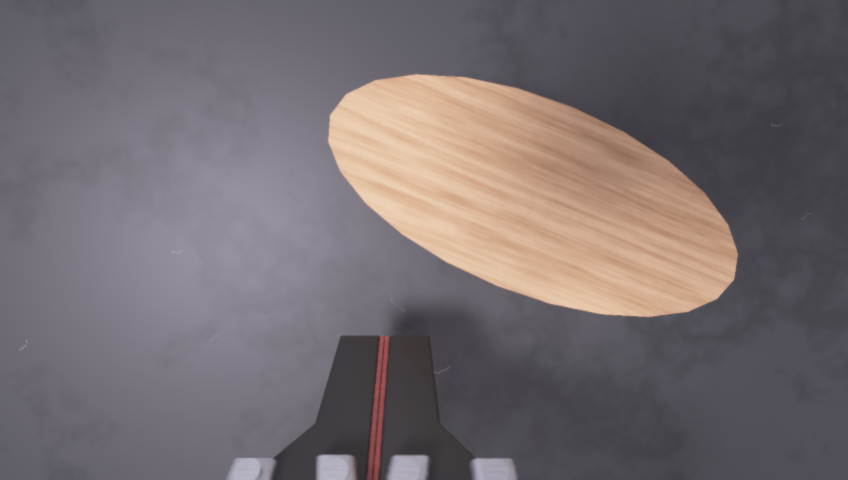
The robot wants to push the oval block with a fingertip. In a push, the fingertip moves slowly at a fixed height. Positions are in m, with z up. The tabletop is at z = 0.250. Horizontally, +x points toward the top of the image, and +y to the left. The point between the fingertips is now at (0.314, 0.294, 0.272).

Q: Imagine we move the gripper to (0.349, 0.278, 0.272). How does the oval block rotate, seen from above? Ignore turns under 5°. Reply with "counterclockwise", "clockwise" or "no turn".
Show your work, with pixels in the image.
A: The push goes from (386, 348) to (457, 192).
In the image, it goes mostly up.
The center of mass is at (518, 197).
The push's line passes left of the center of mass.
Pushing up, left of the center of mass, turns it clockwise.
Answer: clockwise

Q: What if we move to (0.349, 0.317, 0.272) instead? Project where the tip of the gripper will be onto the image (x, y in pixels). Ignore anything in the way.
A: (281, 193)

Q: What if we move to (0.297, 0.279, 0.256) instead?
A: (448, 391)

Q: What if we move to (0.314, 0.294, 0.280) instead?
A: (383, 359)

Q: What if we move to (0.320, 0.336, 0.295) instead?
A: (144, 352)
